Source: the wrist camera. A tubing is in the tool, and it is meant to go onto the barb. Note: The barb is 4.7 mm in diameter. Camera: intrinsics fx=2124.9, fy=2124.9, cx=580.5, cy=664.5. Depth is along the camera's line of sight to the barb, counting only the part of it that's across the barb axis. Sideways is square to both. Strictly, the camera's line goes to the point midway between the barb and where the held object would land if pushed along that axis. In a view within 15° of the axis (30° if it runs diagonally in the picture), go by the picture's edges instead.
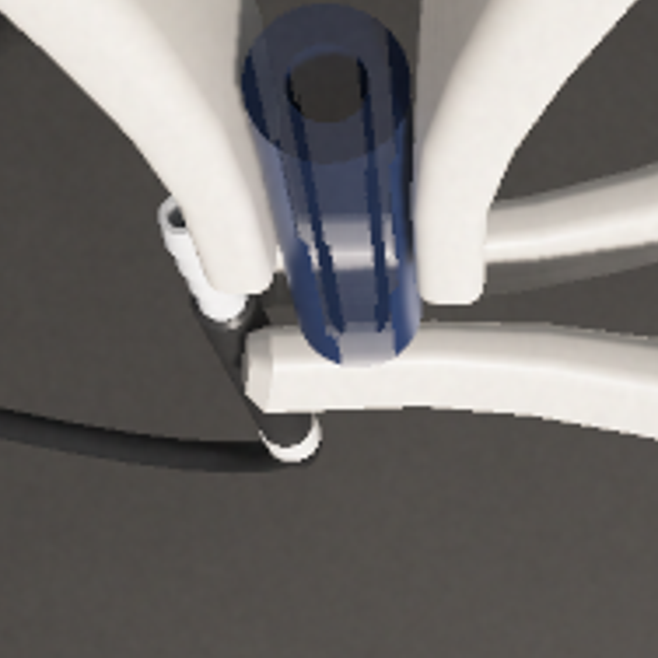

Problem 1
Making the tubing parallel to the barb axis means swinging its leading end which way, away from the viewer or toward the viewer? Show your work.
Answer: Leading end at (359, 308)
30 mm back along its center line: (339, 174)
If it were straight, that would be at (311, 164)
The difference has a component of 20.0 px toward the viewer
At about 14.02 px/mm, that's 20.0 / 14.02 = 1.4 mm
Its tail end leans asin(1.4 / 30) = 3° that way, so its leading end points away from the viewer
Final answer: Toward

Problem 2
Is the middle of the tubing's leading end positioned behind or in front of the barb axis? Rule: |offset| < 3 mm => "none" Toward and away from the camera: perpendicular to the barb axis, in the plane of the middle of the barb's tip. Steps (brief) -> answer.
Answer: Leading end at (359, 308), barb at (179, 214)
Gap along the axis ≈ 7.6 mm
Pushed straight on, it lands at (368, 337)
Its miss has a component of 185.6 px toward the viewer
Scale that way ≈ 11.15 px/mm
Offset = 185.6 / 11.15 = 16.6 mm
Final answer: In front

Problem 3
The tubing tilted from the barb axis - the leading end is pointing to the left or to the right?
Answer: Left
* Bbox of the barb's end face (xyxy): [158, 194, 201, 234]
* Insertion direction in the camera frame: [0.00, 0.16, 0.99]
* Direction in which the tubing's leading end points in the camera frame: [-0.06, 0.14, 0.99]
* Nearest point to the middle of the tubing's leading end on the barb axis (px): (162, 180)
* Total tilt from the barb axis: 4°
